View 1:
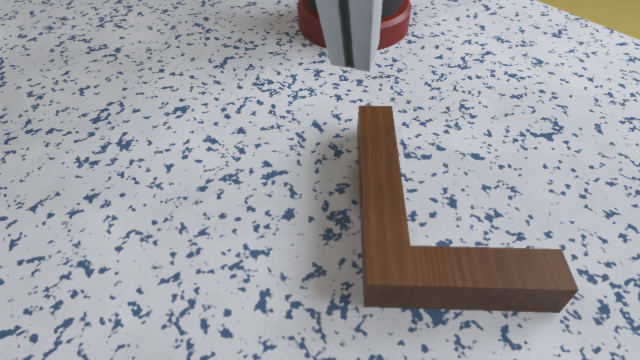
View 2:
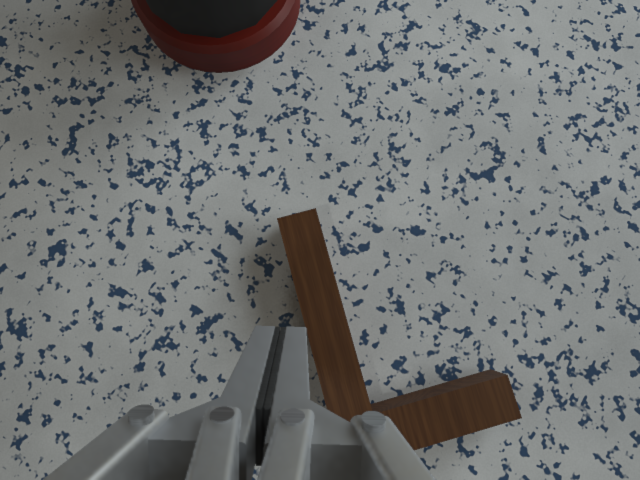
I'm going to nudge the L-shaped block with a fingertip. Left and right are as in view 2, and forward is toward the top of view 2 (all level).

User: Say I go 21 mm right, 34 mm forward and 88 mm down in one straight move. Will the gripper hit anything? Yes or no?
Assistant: Yes
